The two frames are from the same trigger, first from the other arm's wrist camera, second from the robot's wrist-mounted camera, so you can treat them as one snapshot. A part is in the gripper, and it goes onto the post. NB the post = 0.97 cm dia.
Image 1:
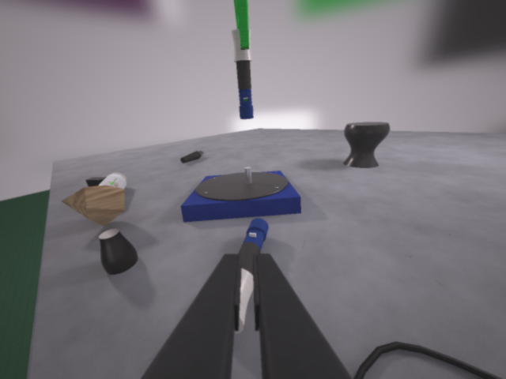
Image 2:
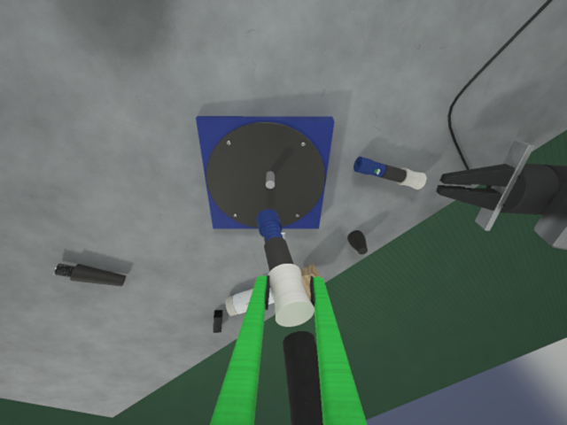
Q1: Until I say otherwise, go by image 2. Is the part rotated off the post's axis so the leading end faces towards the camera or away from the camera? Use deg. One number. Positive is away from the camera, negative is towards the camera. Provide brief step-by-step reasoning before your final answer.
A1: Leading end at [267, 218]
50 mm back along its center line: [279, 259]
If it were straight, that would be at [267, 261]
The difference has a component of 0.3 px towards the camera
At about 1.04 px/mm, that's 0.3 / 1.04 = 0.3 mm
Its rear end leans asin(0.3 / 50) = 0° that way
Answer: 0
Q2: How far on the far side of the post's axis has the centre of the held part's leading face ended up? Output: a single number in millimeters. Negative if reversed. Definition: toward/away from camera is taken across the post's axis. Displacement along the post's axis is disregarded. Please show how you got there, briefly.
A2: Image 2: leading end at [267, 218], post at [270, 184]
Image 1: leading end at [246, 118], post at [247, 167]
Let g be the gap along the axis, d the offset away from image 2's camera, and s the offset to the right in image 2
s ≈ -2.5 mm
In image 2 it looks 28.3 mm out along the axis: 0.47 g + 0.88 d + 0.01 s = 28.3
In image 1 it looks 66.8 mm out along the axis: 0.98 g - 0.2 s = 66.8
Solving: g = 67.7 mm, d = -3.9 mm
Answer: -3.9
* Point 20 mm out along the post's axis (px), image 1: [246, 154]
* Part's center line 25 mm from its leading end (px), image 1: [245, 98]
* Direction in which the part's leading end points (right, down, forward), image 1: [0.06, 0.88, 0.48]
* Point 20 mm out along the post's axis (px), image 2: [270, 194]
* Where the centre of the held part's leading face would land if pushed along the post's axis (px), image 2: [267, 181]
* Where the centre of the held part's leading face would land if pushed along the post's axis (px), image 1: [250, 167]
